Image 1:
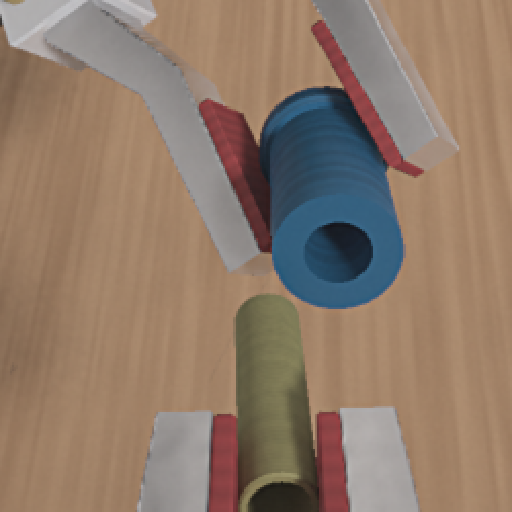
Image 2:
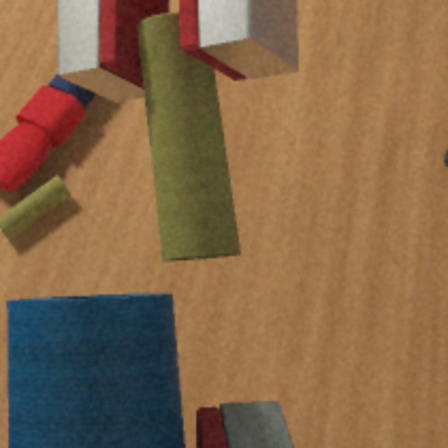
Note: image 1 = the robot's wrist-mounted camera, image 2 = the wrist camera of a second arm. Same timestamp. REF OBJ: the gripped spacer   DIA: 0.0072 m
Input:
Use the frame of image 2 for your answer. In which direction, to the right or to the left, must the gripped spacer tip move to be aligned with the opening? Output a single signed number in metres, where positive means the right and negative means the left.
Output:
-0.010
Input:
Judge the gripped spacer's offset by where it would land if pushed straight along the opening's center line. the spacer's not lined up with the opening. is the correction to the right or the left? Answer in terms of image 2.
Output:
to the left
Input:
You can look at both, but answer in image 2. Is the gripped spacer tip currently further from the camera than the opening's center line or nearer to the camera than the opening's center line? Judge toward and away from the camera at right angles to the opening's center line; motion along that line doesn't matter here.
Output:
Further
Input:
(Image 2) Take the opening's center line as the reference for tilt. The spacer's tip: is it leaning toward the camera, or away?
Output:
toward
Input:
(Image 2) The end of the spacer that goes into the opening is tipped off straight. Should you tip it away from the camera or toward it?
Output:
away
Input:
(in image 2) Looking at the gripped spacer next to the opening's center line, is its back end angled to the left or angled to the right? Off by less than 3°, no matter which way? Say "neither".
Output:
neither
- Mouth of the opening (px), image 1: (338, 252)
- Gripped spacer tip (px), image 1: (266, 321)
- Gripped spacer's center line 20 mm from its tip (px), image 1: (278, 484)
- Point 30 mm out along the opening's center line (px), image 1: (372, 498)
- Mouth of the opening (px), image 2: (89, 296)
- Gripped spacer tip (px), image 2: (201, 257)
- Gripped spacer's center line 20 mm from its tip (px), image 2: (174, 43)
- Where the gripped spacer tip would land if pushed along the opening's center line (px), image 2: (204, 291)
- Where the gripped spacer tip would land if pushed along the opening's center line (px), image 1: (266, 303)
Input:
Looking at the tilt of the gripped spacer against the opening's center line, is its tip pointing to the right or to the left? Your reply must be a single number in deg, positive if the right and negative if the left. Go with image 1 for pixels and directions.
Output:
-2
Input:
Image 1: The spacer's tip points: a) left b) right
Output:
a
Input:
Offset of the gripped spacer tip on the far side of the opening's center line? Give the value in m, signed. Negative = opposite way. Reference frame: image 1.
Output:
0.006
